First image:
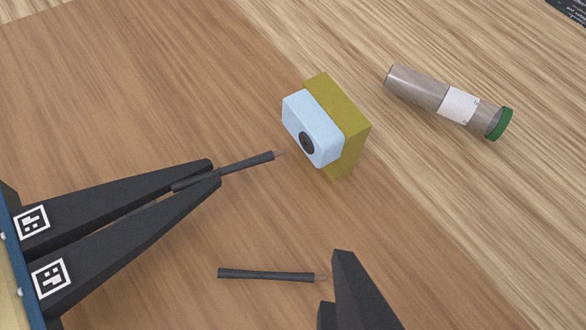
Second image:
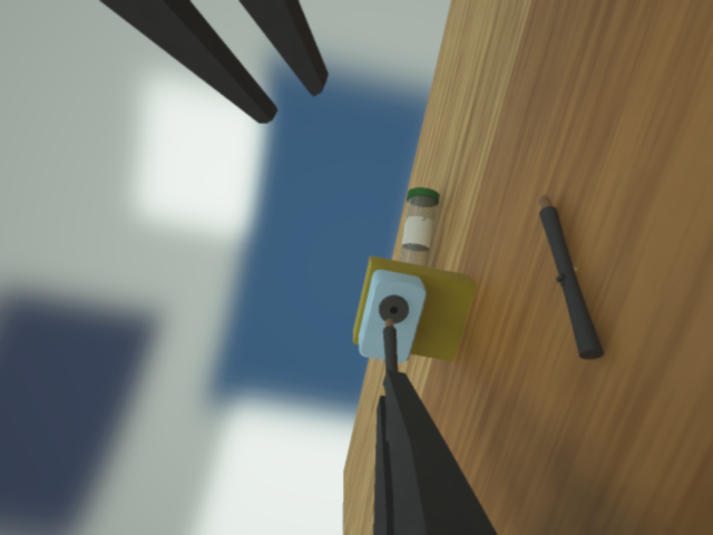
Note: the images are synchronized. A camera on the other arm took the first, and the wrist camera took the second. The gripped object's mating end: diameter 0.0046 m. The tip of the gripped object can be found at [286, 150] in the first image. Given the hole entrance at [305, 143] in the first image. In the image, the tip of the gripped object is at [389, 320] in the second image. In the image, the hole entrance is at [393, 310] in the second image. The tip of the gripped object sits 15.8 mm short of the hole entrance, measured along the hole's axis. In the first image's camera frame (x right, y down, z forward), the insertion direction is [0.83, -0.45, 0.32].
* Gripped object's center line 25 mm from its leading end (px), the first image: [251, 162]
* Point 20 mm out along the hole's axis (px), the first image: [280, 156]
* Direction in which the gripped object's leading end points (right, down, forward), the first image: [0.91, -0.31, 0.28]
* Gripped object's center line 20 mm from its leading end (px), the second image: [390, 343]
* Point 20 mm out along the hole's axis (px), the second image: [398, 325]
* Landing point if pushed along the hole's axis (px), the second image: [386, 308]
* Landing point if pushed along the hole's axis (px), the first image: [305, 140]
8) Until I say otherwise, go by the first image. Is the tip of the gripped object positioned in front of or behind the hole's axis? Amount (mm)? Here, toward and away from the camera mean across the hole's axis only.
4 mm in front
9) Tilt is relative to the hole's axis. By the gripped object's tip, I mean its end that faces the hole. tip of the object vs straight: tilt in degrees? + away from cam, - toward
-3°
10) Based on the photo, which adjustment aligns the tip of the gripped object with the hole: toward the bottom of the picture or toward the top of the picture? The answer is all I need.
Down
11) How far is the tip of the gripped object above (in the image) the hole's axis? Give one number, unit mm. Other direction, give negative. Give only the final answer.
2
